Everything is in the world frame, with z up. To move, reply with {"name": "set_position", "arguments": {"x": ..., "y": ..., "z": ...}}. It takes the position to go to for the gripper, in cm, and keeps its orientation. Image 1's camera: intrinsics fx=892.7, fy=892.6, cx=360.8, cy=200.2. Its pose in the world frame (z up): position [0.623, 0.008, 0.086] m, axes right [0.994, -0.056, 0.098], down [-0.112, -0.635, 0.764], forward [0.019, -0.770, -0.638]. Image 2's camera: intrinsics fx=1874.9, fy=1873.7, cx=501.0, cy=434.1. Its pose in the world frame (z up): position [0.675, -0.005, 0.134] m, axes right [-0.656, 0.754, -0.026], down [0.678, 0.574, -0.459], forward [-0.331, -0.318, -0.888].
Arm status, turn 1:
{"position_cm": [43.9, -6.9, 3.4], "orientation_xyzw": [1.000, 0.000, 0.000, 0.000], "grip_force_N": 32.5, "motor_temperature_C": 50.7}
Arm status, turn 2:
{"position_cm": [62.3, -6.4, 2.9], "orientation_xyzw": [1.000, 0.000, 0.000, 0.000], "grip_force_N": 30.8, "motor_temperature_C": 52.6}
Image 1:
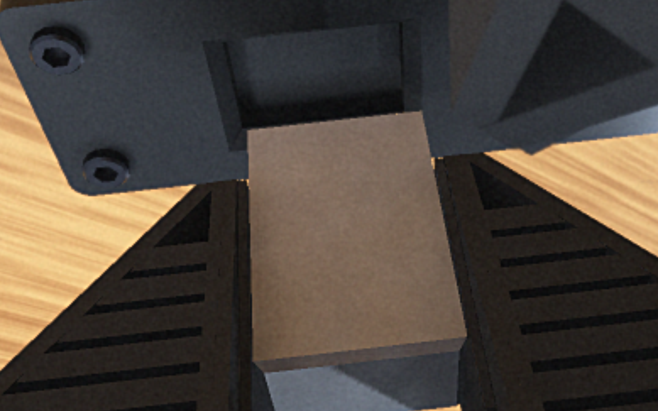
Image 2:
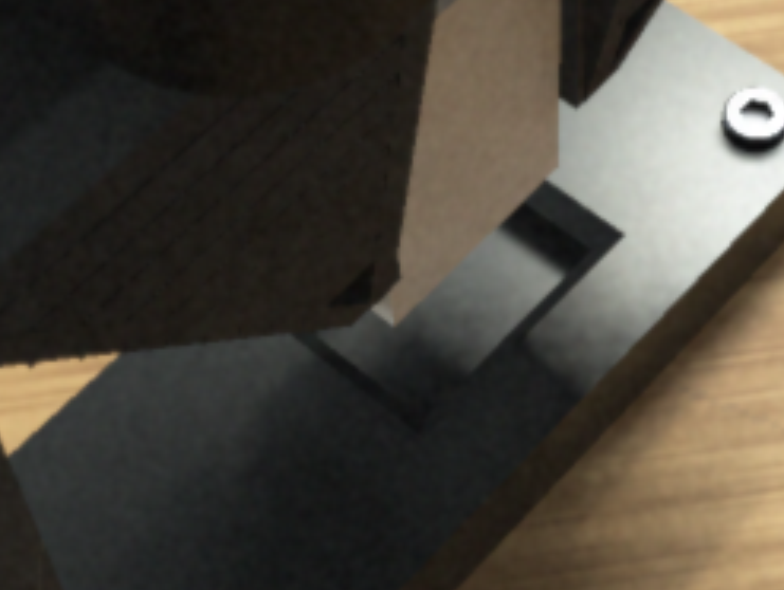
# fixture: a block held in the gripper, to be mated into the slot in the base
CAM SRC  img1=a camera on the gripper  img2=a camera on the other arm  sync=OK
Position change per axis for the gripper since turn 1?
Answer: [18.4, 0.5, -0.5]
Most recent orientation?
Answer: [1.000, 0.000, 0.000, 0.000]
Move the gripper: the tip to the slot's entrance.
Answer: {"name": "set_position", "arguments": {"x": 62.2, "y": -6.4, "z": 1.9}}
